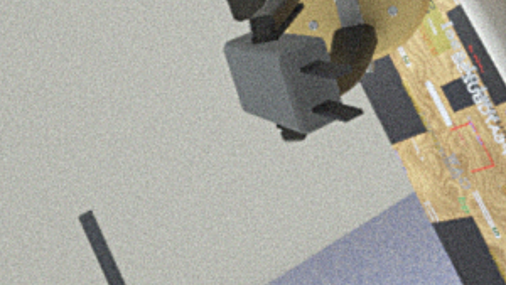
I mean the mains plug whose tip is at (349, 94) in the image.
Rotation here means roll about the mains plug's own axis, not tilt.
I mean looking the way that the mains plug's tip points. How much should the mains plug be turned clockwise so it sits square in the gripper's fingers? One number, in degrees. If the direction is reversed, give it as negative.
0

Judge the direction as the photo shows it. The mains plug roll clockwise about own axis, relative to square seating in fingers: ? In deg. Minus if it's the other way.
0
